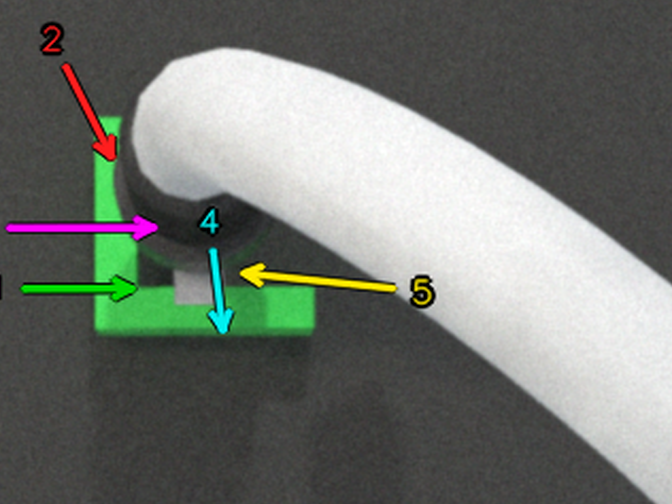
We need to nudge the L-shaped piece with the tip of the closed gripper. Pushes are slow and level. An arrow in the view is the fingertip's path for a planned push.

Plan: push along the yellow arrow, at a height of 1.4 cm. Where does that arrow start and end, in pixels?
From (393, 288) to (243, 273)

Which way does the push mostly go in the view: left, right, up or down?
left

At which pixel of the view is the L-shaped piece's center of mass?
(166, 266)

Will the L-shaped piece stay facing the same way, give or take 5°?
Yes
